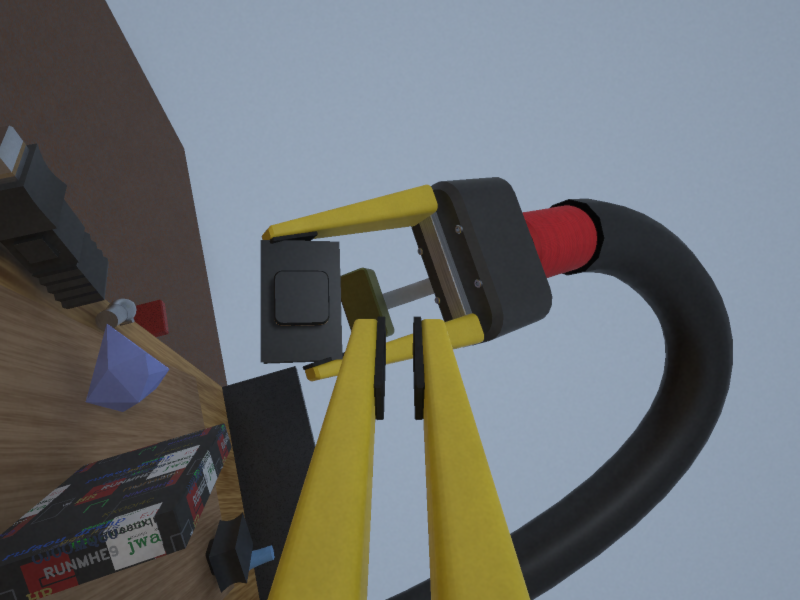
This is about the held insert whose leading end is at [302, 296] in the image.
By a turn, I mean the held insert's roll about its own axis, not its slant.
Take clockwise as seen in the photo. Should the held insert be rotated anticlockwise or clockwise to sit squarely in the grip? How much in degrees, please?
Anticlockwise, 16.7 deg
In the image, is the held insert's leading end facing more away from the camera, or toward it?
Toward
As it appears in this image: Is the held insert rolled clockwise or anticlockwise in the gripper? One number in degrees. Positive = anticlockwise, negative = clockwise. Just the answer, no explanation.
-16.7
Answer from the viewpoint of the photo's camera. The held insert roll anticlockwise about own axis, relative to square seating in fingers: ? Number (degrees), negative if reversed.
-16.7
